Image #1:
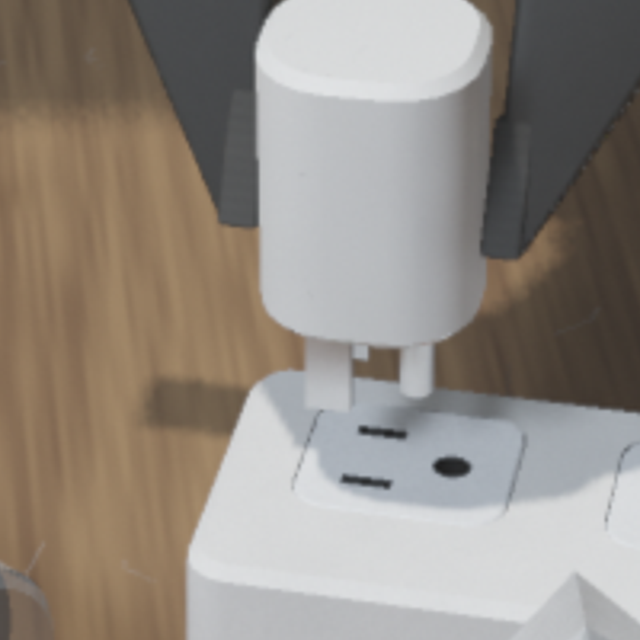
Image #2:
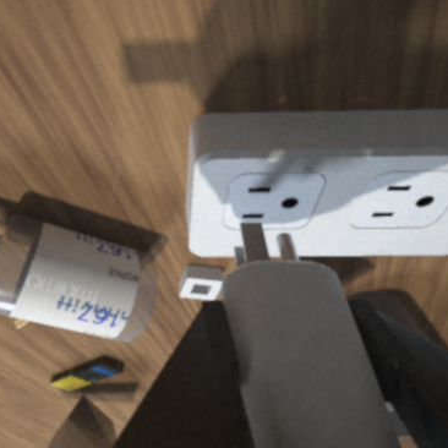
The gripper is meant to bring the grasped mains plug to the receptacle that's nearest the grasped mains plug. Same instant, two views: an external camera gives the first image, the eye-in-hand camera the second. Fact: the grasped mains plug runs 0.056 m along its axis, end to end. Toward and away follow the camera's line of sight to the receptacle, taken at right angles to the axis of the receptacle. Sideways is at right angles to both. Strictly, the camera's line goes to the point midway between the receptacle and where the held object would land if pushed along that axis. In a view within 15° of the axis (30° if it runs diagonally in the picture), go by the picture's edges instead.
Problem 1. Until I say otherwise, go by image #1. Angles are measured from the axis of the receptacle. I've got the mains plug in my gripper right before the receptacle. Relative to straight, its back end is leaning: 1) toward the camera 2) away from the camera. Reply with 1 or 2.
1

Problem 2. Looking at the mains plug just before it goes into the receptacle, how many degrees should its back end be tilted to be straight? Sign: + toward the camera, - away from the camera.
-3°

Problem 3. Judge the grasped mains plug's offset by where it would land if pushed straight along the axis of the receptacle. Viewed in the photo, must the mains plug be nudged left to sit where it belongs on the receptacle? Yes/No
No

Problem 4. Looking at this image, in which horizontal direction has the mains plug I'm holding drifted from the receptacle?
To the left.

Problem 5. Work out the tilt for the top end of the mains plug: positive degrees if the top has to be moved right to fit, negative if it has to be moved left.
+2°

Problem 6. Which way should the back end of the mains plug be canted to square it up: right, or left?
It should be canted right.
